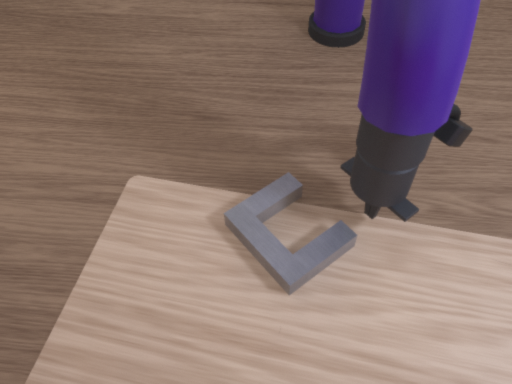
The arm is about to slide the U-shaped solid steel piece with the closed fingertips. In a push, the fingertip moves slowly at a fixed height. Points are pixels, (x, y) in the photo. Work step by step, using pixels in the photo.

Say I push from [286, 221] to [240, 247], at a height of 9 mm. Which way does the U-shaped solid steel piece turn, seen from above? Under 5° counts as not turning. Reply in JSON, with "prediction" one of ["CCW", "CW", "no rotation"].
Center of mass: [282, 233]
Looking along the push, its line passes 12 mm right of the center of mass.
Pushing on the right turns it counterclockwise.
Answer: {"prediction": "CCW"}
